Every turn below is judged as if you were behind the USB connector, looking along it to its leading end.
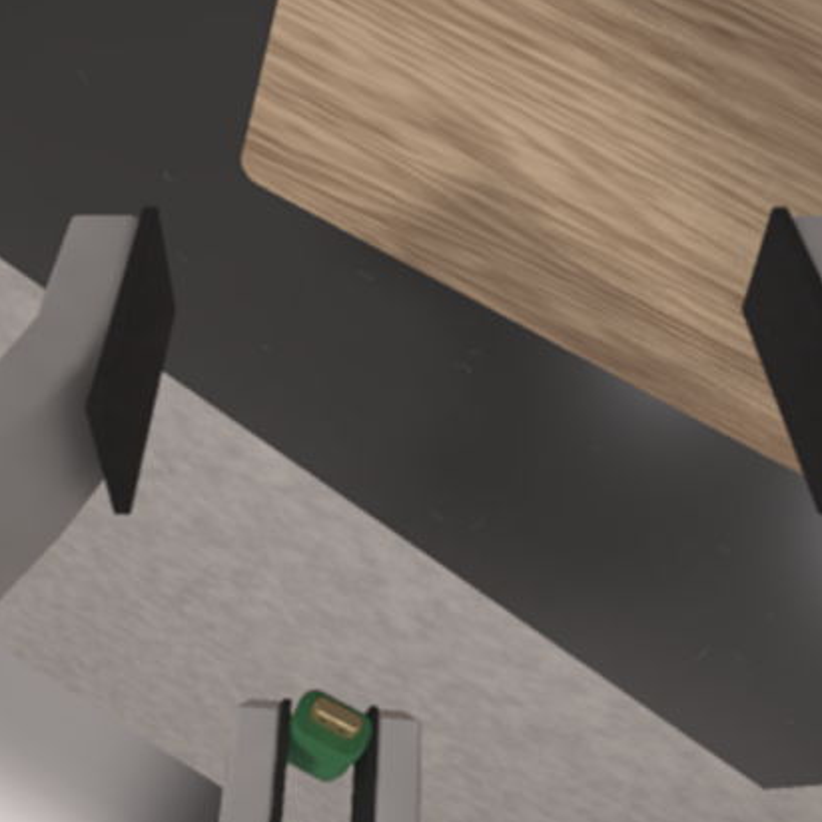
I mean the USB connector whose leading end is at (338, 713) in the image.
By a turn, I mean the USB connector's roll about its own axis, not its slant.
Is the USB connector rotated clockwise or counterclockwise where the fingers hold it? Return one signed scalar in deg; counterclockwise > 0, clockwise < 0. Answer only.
22
